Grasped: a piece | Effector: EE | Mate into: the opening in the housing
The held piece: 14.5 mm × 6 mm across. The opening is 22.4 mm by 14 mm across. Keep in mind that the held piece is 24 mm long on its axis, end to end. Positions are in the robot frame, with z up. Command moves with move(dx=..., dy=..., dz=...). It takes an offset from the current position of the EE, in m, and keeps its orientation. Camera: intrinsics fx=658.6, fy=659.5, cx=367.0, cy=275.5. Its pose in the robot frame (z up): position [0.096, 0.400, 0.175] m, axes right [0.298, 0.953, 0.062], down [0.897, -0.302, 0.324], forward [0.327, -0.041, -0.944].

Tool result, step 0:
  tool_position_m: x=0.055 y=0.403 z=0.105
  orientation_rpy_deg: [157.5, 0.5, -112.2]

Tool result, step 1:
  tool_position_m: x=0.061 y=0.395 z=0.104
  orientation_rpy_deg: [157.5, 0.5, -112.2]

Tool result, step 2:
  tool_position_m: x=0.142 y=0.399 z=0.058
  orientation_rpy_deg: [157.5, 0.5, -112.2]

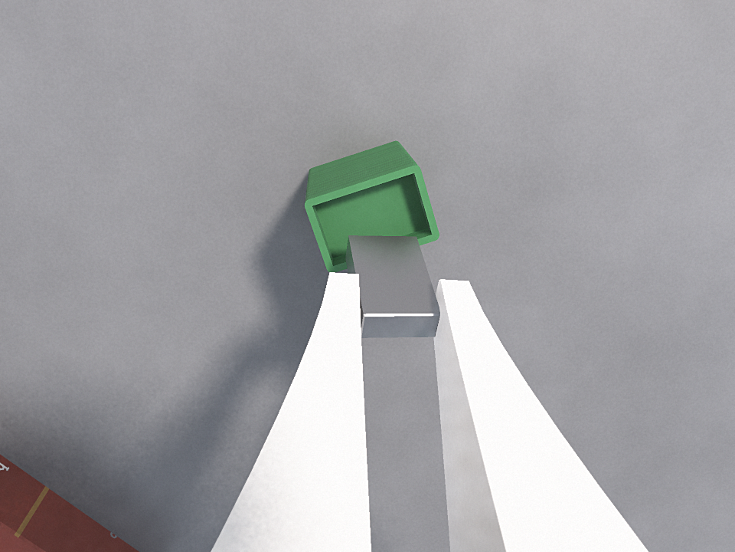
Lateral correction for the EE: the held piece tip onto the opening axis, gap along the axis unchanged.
move(dx=-0.005, dy=0.000, dz=0.000)
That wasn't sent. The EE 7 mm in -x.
move(dx=-0.007, dy=0.000, dz=0.000)
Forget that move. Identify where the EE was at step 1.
x=0.061 y=0.395 z=0.104
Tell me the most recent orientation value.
[157.5, 0.5, -112.2]
